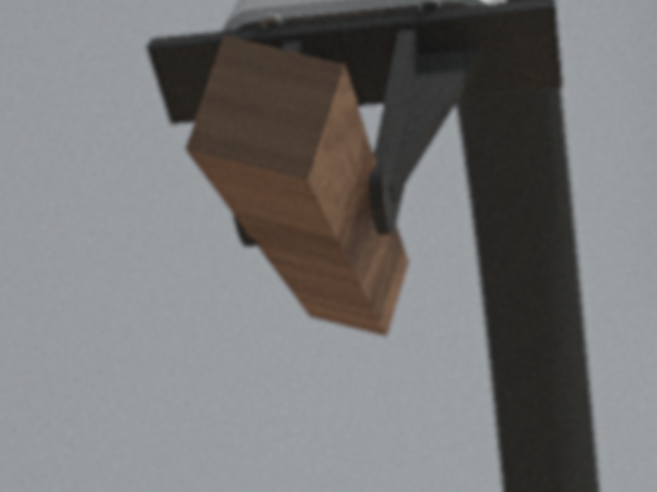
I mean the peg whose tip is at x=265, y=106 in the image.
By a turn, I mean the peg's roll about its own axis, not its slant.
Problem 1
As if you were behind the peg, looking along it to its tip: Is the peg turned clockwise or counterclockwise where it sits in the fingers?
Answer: counterclockwise
